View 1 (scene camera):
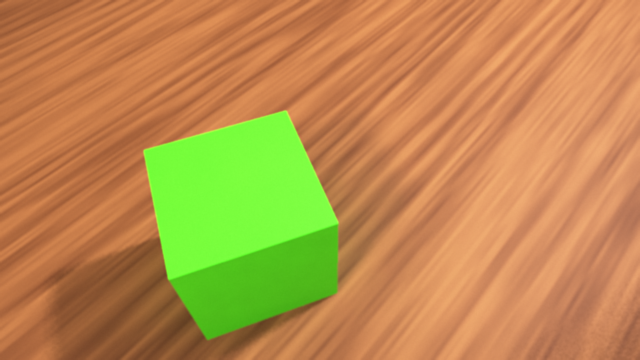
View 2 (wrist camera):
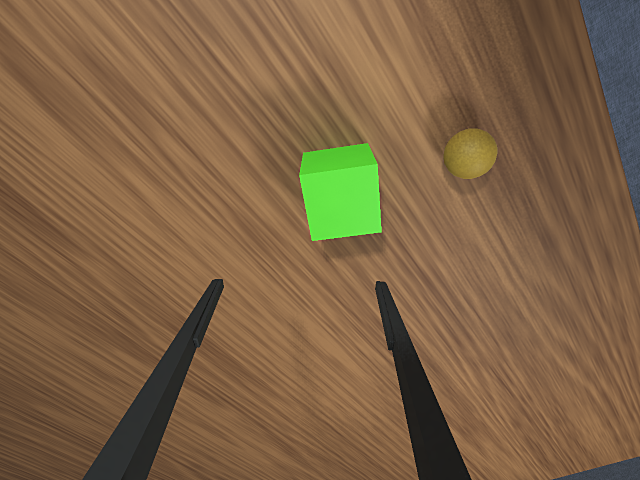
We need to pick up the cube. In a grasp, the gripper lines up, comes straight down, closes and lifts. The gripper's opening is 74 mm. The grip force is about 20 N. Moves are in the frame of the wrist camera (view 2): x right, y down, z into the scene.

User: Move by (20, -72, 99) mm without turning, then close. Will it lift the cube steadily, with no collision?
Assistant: Yes.

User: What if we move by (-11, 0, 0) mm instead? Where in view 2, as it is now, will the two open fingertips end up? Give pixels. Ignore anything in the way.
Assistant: (200, 282) and (352, 284)

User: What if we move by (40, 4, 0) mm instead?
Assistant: (306, 291) and (457, 293)

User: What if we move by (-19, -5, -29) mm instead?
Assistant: (155, 279) and (341, 282)

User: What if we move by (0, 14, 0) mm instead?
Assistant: (223, 311) and (375, 313)
